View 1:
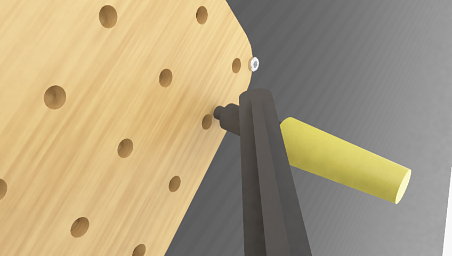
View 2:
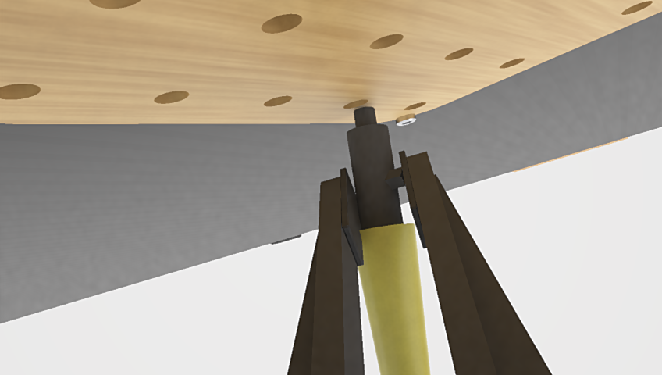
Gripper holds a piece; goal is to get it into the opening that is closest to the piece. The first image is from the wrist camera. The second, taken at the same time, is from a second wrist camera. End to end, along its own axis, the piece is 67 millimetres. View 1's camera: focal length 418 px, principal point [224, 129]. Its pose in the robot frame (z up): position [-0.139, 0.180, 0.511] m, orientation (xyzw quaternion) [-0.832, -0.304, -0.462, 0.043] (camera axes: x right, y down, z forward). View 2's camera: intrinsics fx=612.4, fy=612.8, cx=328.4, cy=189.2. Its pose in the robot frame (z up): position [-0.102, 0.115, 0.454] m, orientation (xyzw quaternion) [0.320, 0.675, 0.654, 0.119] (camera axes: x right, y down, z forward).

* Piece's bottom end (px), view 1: [217, 112]
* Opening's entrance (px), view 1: [207, 122]
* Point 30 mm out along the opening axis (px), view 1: [280, 140]
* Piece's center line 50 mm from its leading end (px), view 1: [345, 163]
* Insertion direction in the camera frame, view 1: [-0.79, -0.21, 0.57]
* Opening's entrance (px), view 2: [355, 104]
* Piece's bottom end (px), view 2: [363, 109]
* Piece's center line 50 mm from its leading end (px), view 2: [397, 324]
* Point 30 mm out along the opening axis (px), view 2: [391, 232]
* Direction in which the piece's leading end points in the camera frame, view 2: [-0.14, -0.98, 0.16]
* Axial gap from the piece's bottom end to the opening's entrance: 0.4 mm
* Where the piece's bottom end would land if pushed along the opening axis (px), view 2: [363, 108]
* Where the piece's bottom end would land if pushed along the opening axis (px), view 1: [216, 111]
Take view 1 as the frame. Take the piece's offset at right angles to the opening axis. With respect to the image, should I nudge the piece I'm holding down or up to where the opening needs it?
down
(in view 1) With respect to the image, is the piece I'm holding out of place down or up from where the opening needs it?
up
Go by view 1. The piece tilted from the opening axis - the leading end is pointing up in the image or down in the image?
Up
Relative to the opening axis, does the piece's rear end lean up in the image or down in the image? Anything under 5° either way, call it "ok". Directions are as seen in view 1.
Down
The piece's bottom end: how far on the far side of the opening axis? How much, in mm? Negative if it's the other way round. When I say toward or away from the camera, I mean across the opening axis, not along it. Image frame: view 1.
4.2
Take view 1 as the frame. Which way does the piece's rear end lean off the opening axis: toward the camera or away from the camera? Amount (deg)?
Away, 0.9°
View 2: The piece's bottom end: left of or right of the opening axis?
Right
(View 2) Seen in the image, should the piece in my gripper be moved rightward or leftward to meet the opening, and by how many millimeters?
Leftward, 1.5 mm
